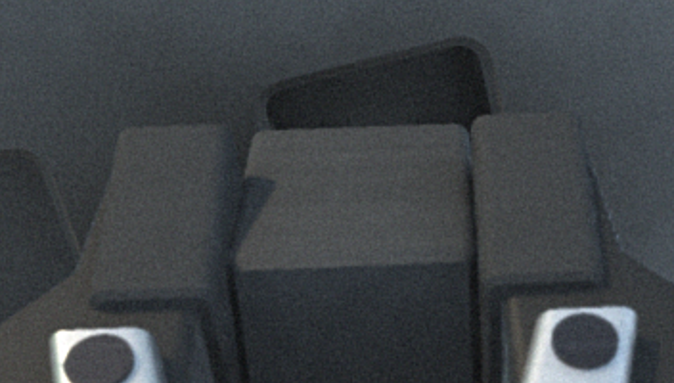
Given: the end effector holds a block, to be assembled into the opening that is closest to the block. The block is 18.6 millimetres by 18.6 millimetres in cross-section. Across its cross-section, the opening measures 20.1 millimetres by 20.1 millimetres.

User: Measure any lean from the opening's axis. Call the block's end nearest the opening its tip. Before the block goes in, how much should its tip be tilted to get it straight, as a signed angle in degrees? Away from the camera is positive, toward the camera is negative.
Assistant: +8°

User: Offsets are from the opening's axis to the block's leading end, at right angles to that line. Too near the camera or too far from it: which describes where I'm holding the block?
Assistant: Too far from it.

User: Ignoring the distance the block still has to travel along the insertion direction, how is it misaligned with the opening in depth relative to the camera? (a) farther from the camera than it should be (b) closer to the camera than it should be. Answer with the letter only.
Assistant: a

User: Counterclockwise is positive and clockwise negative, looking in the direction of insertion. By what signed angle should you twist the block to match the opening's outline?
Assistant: +10°

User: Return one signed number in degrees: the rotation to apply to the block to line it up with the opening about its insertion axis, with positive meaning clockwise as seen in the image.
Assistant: -10

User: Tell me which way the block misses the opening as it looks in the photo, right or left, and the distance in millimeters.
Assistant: Left, 3.6 millimeters

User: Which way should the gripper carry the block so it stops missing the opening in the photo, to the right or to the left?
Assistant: It should carry it to the right.

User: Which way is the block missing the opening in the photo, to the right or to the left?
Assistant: It's missing it to the left.

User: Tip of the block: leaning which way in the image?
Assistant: Right

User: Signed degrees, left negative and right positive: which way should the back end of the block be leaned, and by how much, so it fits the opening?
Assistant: +9°
